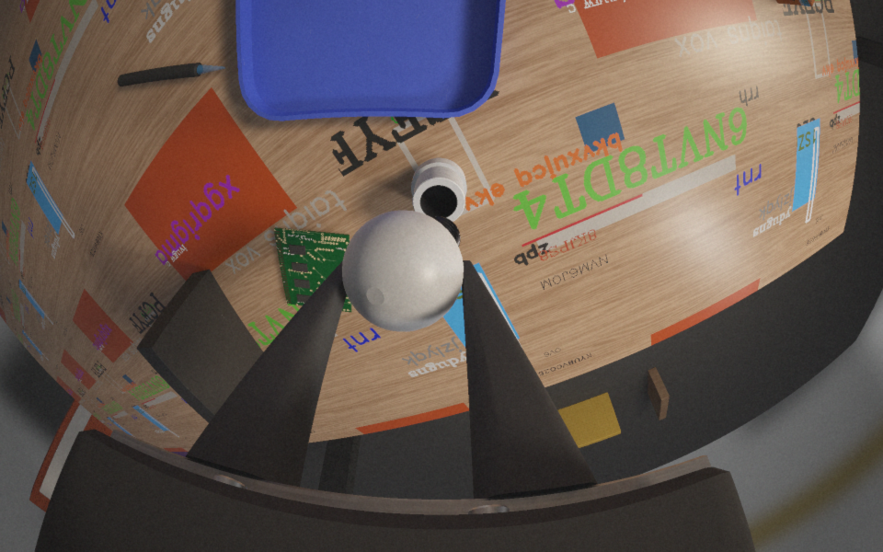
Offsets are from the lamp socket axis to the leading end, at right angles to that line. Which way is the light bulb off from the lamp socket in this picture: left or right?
right
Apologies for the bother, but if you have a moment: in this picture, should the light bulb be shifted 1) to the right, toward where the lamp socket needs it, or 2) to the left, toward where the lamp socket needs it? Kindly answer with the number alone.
2
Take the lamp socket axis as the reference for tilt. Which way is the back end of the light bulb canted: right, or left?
It's canted left.
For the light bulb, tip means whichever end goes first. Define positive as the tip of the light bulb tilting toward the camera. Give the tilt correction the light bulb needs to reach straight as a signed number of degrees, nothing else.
14
